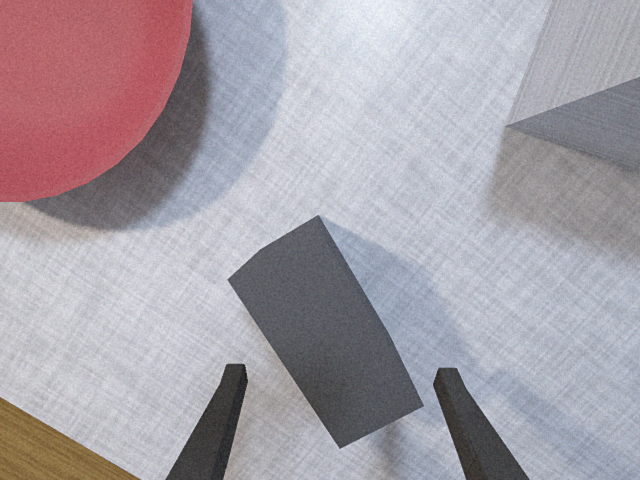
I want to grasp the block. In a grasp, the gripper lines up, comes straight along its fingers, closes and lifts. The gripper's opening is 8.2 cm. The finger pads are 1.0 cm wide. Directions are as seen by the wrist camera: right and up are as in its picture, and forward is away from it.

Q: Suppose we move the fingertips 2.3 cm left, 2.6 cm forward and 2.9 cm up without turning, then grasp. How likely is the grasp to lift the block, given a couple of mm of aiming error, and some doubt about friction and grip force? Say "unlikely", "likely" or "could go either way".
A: unlikely

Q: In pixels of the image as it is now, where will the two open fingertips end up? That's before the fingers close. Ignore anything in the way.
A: (216, 295) and (372, 298)

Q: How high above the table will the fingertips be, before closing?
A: 1.6 cm

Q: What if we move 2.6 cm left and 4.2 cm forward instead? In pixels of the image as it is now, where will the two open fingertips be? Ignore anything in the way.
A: (220, 339) and (361, 342)
